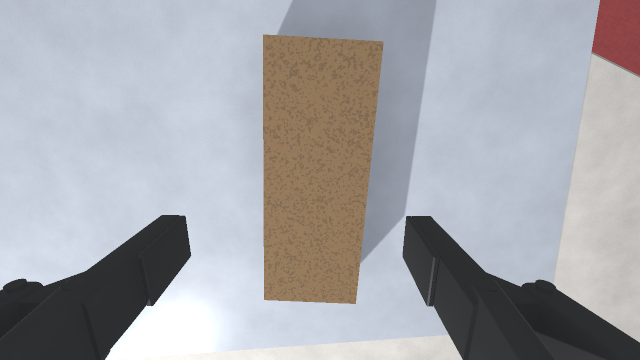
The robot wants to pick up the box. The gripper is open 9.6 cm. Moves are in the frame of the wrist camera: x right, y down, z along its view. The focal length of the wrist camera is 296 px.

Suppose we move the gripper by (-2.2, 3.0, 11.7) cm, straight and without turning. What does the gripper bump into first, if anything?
The box
